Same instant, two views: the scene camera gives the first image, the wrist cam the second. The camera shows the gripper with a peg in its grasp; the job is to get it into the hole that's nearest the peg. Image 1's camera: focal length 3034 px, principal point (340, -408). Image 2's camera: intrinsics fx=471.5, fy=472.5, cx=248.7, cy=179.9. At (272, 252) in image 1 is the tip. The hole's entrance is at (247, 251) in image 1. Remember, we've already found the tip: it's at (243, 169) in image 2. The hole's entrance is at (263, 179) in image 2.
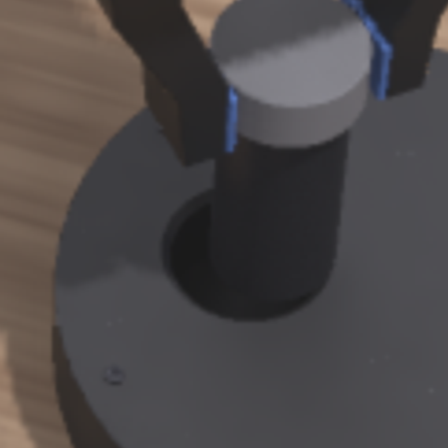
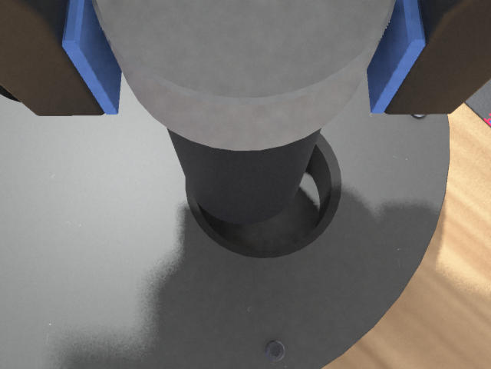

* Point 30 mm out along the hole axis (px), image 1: (256, 159)
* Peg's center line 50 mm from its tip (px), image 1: (286, 95)
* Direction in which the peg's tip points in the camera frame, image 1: [-0.07, 0.77, 0.63]
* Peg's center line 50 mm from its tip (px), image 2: (244, 48)
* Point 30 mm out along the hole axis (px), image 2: (269, 126)
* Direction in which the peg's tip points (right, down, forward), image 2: [-0.01, 0.30, 0.95]
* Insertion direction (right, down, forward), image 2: [-0.01, 0.31, 0.95]
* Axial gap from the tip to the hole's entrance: 0 mm
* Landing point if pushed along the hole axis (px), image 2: (243, 169)
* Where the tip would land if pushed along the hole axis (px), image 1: (272, 253)
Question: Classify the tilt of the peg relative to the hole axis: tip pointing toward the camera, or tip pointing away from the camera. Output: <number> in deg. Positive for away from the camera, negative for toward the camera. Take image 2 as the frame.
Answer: 0
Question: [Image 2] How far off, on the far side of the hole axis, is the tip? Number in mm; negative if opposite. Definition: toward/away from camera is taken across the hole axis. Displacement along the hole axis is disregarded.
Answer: +2
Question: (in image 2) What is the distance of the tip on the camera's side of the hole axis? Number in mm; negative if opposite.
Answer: -2
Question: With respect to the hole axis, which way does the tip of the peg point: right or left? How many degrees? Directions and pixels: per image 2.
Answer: 0 degrees
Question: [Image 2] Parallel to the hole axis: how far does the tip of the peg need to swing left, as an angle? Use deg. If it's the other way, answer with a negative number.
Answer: 0
